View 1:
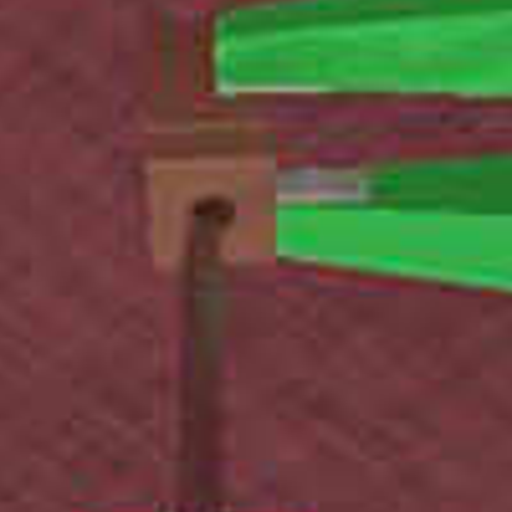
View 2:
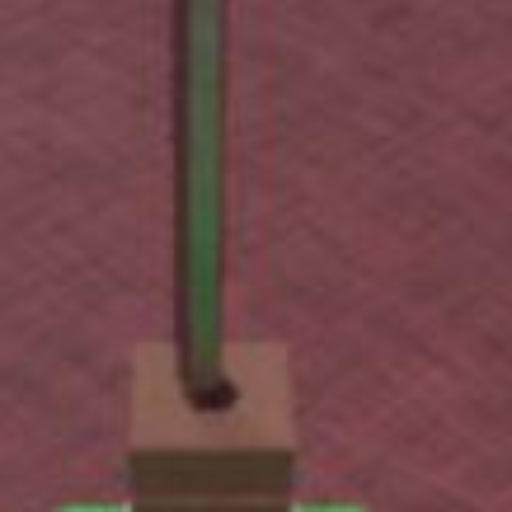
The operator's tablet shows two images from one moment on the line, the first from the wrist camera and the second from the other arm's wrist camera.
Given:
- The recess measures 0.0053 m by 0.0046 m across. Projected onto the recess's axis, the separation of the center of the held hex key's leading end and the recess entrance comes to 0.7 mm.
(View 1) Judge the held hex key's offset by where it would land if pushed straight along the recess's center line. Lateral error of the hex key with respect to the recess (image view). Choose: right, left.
Left
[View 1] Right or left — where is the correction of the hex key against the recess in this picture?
Right
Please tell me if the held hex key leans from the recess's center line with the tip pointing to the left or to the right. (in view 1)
Right
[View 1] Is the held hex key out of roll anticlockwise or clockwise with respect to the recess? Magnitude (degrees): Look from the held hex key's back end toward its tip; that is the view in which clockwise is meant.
Hard to tell from this view: somewhere between 7.0 deg anticlockwise and 38.0 deg anticlockwise. I'd look again from closer, or from another side.
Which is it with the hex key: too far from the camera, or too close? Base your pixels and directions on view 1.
Too far from the camera, 1.1 mm.
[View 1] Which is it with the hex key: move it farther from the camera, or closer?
Move it closer to the camera, 1.1 mm.
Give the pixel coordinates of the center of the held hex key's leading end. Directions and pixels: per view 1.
(203, 227)
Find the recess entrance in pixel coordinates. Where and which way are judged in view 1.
(213, 215)
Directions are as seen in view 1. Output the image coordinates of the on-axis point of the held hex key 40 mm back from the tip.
(200, 471)
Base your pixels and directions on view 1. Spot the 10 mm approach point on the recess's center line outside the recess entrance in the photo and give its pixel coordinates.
(217, 268)
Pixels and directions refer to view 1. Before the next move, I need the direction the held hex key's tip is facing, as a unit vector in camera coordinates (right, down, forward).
[0.03, -0.66, 0.75]
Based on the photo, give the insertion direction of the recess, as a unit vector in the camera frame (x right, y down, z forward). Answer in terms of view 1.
[-0.02, -0.66, 0.75]
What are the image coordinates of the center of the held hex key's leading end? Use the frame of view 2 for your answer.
(199, 378)
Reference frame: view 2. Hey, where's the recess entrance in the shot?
(211, 392)
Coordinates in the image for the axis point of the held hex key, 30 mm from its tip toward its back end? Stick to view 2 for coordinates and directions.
(199, 102)
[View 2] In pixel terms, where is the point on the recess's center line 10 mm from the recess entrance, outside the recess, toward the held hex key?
(211, 312)
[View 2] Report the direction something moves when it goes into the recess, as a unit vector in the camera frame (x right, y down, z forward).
[0.00, 0.74, 0.67]
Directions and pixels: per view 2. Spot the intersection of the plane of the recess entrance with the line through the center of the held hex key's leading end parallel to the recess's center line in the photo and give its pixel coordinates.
(199, 383)
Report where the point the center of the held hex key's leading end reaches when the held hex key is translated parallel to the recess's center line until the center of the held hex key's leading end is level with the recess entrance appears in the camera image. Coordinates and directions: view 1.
(202, 223)
